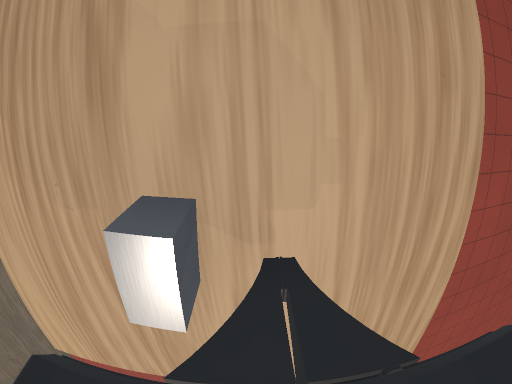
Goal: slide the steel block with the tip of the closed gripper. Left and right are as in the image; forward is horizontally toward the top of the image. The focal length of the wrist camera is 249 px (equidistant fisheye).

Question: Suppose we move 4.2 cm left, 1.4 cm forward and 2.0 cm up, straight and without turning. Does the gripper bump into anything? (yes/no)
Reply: yes

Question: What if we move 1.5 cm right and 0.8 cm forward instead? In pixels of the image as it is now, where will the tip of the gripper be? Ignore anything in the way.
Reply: [314, 246]
